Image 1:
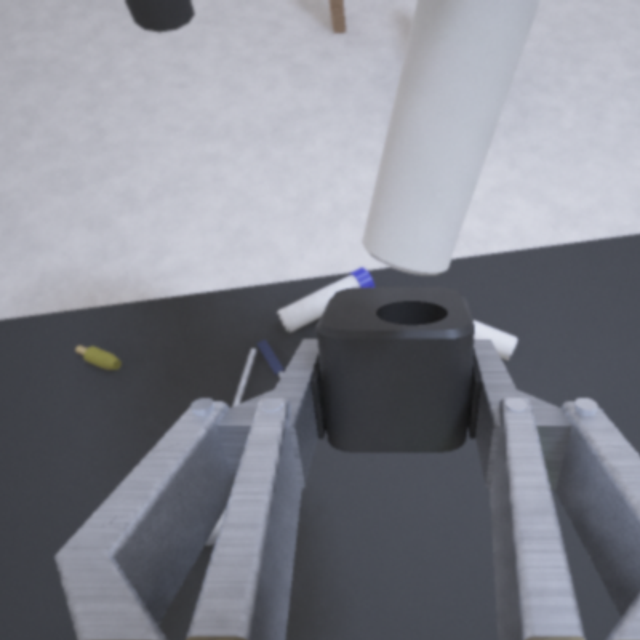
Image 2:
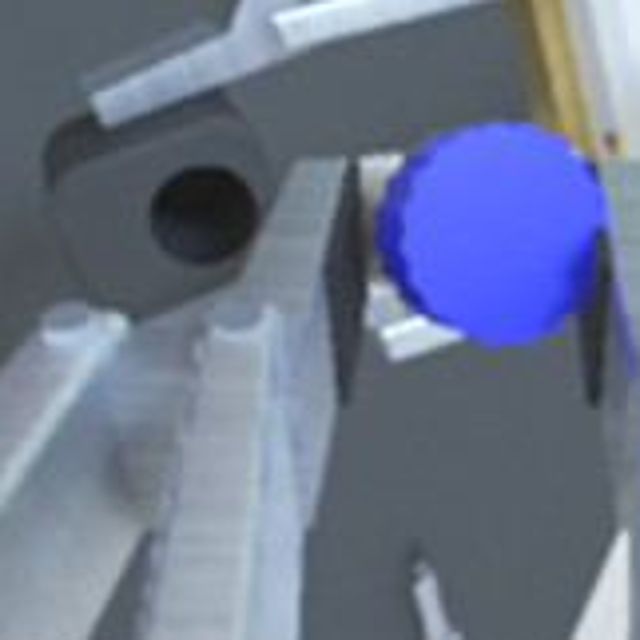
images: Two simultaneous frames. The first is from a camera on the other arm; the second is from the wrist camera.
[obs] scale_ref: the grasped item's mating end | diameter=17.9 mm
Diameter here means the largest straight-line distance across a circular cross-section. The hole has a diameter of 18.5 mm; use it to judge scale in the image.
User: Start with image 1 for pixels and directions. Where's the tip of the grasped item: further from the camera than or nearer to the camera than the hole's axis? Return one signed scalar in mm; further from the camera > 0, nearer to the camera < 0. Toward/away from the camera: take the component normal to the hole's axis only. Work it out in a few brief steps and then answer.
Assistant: Image 1: tip at (404, 257), hole at (412, 312)
Image 2: tip at (335, 217), hole at (204, 216)
Let g be the gap along the axis, d the offset away from image 1's camera, and s the offset to the right in image 1
s ≈ -1.8 mm
In image 1 it looks 10.8 mm out along the axis: 0.94 g + 0.33 d = 10.8
In image 2 it looks 18.8 mm across the axis (right is positive): -1.0 d + 0.06 s = 18.8
Solving: g = 18.1 mm, d = -18.9 mm
Answer: -18.9
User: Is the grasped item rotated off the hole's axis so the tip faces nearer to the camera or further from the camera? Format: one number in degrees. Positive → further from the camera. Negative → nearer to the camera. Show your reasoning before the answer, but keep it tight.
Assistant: If it were straight, the grasped item would be seen about 77° from end-on
It's seen about 73° from end-on
Its rear end leans 77 - 73 = 4° nearer to the camera, so its tip points further from the camera
Answer: +4
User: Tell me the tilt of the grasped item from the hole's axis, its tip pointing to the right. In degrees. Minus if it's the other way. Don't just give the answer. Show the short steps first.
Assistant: Tip at (404, 257)
30 mm back along its center line: (454, 85)
If it were straight, that would be at (404, 77)
The difference has a component of 49.7 px to the right
At about 6.0 px/mm, that's 49.7 / 6.0 = 8.3 mm
Its rear end leans asin(8.3 / 30) = 16° that way, so its tip points to the left
Answer: -16
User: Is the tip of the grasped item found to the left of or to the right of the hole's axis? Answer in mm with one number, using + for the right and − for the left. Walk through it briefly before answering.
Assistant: Tip at (404, 257), hole at (412, 312)
Gap along the axis ≈ 18.1 mm
Pushed straight in, it lands at (404, 341)
Its miss has a component of 7.4 px to the left
Scale that way ≈ 4.2 px/mm
Offset = 7.4 / 4.2 = 1.8 mm
Answer: -1.8
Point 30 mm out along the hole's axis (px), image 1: (412, 184)
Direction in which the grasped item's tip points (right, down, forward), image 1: [-0.28, 0.80, 0.53]
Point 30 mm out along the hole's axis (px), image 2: (234, 277)
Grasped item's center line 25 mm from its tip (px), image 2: (376, 220)
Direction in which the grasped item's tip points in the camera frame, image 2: [-0.35, -0.05, 0.94]
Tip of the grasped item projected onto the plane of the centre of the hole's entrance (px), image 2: (309, 185)
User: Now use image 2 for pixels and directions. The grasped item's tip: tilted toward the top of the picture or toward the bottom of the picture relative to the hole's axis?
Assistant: Down
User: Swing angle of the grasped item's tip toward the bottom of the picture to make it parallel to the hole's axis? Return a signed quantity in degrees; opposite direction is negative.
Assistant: -17
